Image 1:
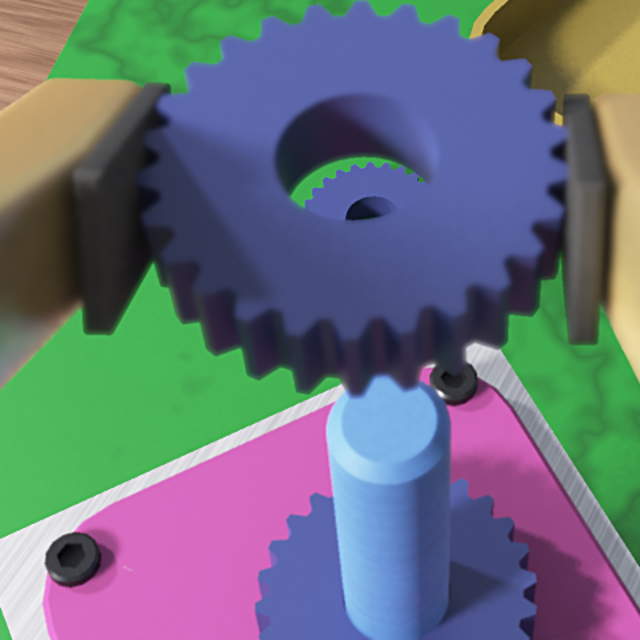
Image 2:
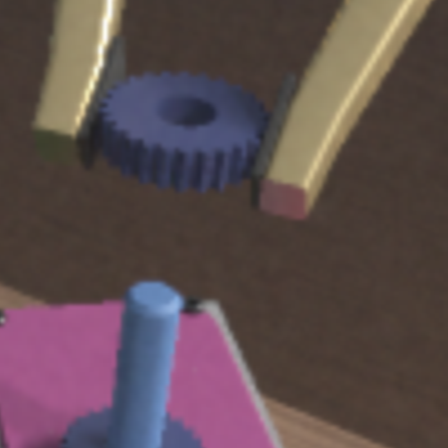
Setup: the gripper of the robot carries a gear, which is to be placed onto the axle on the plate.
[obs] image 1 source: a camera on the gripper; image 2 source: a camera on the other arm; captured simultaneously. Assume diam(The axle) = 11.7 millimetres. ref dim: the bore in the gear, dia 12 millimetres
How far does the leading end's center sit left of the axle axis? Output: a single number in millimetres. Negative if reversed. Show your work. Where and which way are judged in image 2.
Leading end at (179, 149), axle at (153, 294)
Gap along the axis ≈ 32.0 mm
Pushed straight on, it lands at (160, 295)
Its miss has a component of 6.9 px right
Scale that way ≈ 4.98 px/mm
Offset = 6.9 / 4.98 = 1.4 mm
Answer: -1.4
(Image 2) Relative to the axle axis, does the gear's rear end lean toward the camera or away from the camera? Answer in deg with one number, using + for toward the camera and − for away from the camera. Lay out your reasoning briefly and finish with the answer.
If it were straight, the gear would be seen about 62° from end-on
It's seen about 62° from end-on
Its rear end leans 62 - 62 = 0°
Answer: 0
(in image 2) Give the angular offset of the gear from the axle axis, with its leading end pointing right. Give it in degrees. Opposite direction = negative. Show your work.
Leading end at (179, 149)
10 mm back along its center line: (187, 99)
If it were straight, that would be at (186, 99)
The difference has a component of 0.7 px right
At about 5.47 px/mm, that's 0.7 / 5.47 = 0.1 mm
Its rear end leans asin(0.1 / 10) = 1° that way, so its leading end points left
Answer: -1
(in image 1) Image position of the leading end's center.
(361, 217)
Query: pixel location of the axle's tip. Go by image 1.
(388, 420)
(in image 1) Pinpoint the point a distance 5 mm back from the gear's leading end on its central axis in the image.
(358, 177)
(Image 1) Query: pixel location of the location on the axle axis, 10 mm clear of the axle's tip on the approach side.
(386, 364)
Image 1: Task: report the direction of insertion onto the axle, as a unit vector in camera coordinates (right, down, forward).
[-0.06, 0.64, 0.77]
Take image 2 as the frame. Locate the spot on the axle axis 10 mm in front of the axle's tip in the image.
(158, 250)
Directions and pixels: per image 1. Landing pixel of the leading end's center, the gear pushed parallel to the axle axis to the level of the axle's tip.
(374, 422)
